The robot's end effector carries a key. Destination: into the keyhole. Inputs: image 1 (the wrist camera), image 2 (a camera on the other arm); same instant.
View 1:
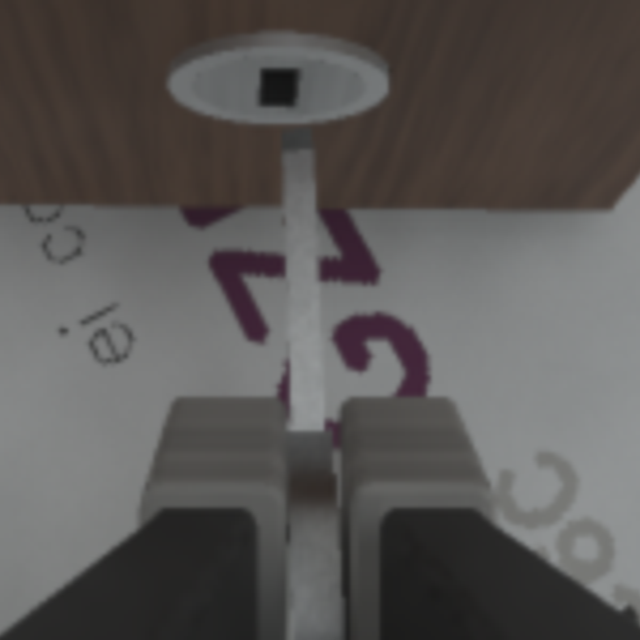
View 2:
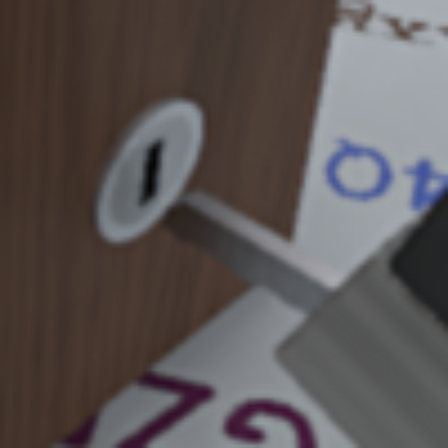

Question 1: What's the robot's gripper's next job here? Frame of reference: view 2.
Roll the key 2° clockwise, as seen from its rear end. Move the key 2.8 mm up in the image and 5.7 mm toward the camera. Then push it straight in.
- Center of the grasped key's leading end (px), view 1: x=296, y=133
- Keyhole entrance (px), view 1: x=278, y=87
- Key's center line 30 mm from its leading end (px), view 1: x=309, y=482
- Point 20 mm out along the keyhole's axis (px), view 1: x=278, y=319
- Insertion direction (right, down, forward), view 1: [0.00, -0.92, 0.39]
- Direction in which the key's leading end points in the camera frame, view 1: [-0.03, -0.92, 0.39]
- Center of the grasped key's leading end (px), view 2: x=169, y=210
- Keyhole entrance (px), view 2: x=151, y=172
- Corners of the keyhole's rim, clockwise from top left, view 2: x=145, y=148, x=164, y=135, x=156, y=195, x=138, y=208
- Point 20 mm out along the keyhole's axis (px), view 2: x=285, y=256
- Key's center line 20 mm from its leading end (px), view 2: x=305, y=292
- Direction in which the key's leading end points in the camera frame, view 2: [-0.72, -0.46, 0.51]
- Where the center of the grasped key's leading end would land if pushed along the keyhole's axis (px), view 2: x=156, y=202
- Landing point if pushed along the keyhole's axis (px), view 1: x=296, y=111
